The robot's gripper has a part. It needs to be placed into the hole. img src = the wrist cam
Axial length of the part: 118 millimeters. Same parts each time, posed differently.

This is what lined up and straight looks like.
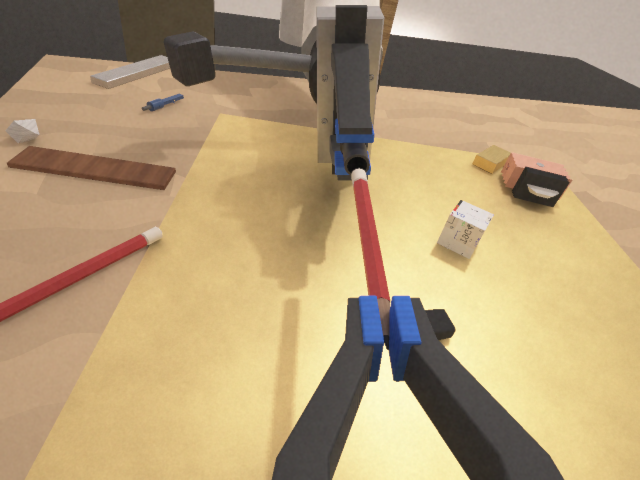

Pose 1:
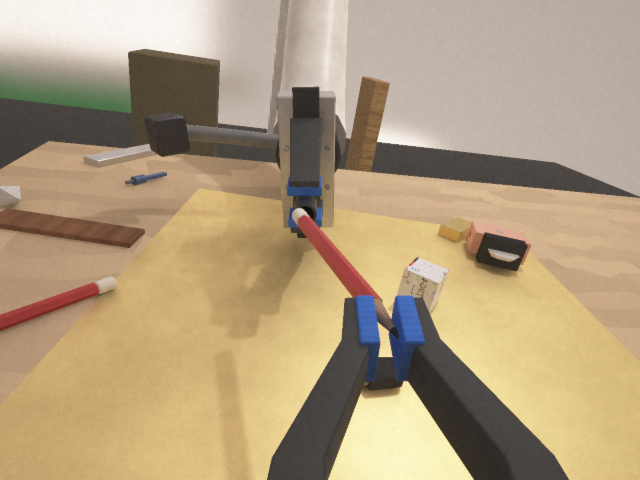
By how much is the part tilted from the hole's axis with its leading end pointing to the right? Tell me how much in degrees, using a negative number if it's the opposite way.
-19
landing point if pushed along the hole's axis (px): (299, 206)
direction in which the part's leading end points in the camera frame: [-0.34, -0.41, 0.85]

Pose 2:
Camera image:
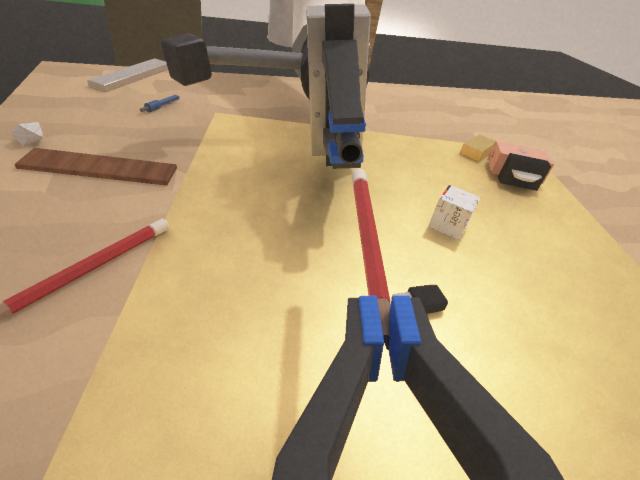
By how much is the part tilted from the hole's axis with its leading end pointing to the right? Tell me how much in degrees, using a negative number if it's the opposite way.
2
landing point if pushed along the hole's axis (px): (352, 151)
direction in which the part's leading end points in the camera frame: [-0.01, -0.63, 0.78]
